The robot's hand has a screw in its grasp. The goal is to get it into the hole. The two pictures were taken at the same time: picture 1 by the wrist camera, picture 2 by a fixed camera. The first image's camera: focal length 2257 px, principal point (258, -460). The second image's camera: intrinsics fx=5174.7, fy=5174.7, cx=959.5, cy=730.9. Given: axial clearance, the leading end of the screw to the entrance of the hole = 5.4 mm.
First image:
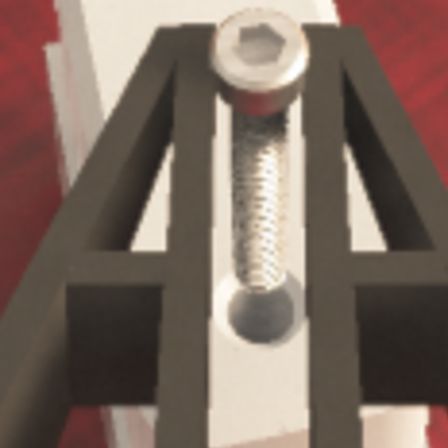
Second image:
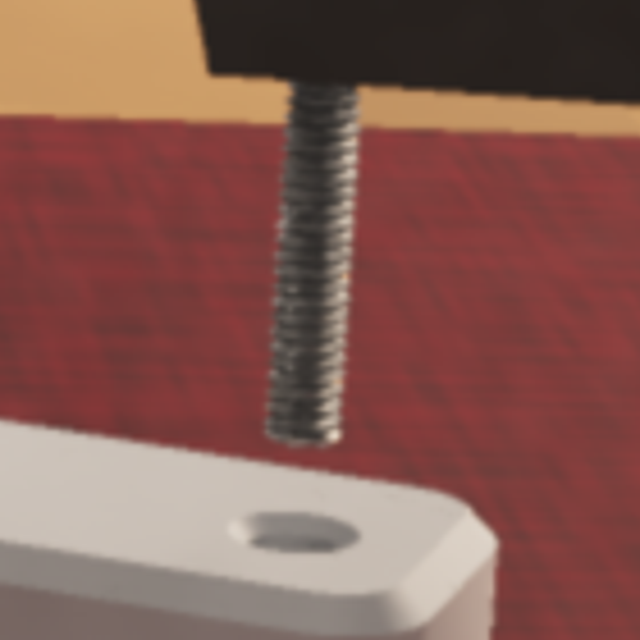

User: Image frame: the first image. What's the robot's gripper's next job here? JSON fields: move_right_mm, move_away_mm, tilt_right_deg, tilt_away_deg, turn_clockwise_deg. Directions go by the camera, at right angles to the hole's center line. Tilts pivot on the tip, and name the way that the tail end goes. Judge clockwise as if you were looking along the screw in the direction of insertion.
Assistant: {"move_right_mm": 0.1, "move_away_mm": 0.1, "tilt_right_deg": 0, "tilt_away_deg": 0, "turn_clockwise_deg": 0}
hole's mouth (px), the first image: (260, 305)
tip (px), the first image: (259, 269)
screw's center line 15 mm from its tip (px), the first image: (259, 156)
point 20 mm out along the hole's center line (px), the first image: (260, 157)
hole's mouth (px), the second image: (295, 532)
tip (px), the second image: (302, 435)
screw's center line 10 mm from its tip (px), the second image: (313, 252)
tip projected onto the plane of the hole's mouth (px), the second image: (295, 532)
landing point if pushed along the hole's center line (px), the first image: (259, 306)
